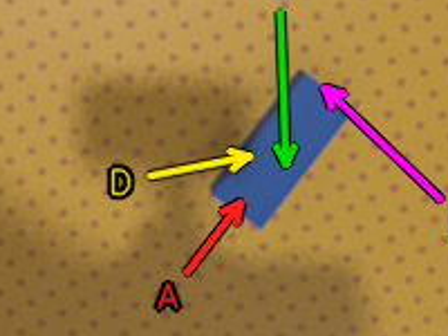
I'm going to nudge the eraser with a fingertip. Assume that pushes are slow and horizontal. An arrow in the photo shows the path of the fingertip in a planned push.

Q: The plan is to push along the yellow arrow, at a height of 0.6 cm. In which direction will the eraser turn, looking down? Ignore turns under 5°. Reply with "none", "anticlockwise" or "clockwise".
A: anticlockwise
